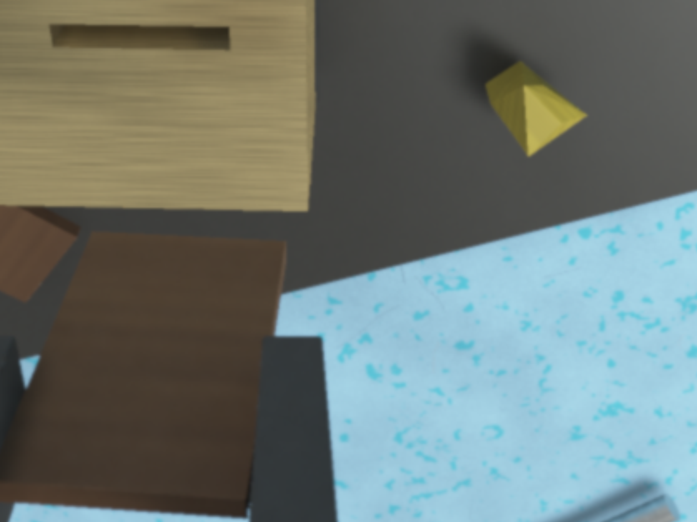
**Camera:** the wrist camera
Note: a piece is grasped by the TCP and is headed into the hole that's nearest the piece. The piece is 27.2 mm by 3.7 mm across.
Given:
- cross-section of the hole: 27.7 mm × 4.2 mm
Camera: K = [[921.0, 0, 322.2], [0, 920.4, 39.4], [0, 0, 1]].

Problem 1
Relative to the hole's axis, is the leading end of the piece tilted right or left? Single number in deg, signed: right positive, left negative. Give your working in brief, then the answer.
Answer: Leading end at (189, 245)
30 mm back along its center line: (136, 431)
If it were straight, that would be at (147, 432)
The difference has a component of 10.4 px left
At about 8.93 px/mm, that's 10.4 / 8.93 = 1.2 mm
Its back end leans asin(1.2 / 30) = 2° that way, so its leading end points right
Final answer: 2
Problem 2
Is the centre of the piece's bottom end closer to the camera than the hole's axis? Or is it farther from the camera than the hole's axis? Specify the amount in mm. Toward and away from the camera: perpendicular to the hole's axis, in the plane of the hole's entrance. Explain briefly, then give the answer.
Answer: Leading end at (189, 245), hole at (140, 37)
Gap along the axis ≈ 25.4 mm
Pushed straight in, it lands at (213, 136)
Its miss has a component of 75.3 px farther from the camera
Scale that way ≈ 5.17 px/mm
Offset = 75.3 / 5.17 = 14.6 mm
Final answer: farther, 14.6 mm
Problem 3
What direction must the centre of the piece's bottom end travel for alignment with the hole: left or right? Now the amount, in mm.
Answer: left, 15.6 mm
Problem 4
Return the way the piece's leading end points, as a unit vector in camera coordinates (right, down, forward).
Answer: [0.07, -0.51, 0.86]
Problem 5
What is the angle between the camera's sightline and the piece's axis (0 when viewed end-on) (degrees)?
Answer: 45°
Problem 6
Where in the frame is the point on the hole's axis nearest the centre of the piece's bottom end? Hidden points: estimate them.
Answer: (100, 135)
